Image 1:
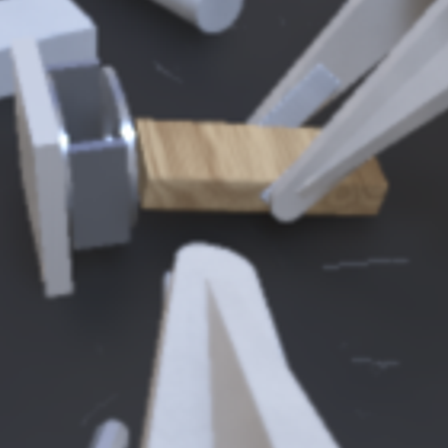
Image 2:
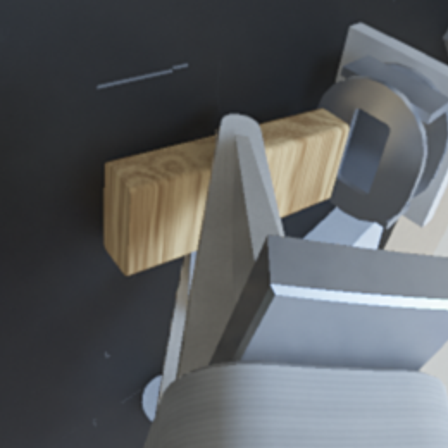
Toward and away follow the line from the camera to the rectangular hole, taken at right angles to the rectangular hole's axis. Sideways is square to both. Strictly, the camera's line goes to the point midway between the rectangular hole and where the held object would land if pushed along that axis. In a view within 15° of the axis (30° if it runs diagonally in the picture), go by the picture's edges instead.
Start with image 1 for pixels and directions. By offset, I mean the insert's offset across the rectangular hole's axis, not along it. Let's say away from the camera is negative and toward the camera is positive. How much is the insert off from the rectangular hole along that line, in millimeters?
-8 mm

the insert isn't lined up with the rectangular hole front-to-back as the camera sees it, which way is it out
back, away from the camera

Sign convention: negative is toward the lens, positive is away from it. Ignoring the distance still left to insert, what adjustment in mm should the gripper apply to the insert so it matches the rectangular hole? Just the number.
-8

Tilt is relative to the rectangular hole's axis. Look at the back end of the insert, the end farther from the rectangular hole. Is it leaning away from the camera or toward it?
Away

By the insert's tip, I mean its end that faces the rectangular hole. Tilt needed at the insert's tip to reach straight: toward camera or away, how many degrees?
Away, 2°

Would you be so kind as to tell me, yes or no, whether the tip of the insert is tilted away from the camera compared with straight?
No

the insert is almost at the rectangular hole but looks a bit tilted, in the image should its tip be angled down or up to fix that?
its tip should be angled down.

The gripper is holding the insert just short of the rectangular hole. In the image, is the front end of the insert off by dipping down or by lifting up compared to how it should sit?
up

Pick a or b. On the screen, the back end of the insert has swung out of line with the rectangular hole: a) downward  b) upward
a

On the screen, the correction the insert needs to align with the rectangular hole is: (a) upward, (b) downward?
(a) upward

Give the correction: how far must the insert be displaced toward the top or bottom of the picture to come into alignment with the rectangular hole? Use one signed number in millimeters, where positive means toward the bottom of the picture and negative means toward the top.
-5 mm

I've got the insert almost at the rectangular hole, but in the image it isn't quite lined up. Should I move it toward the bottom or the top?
top
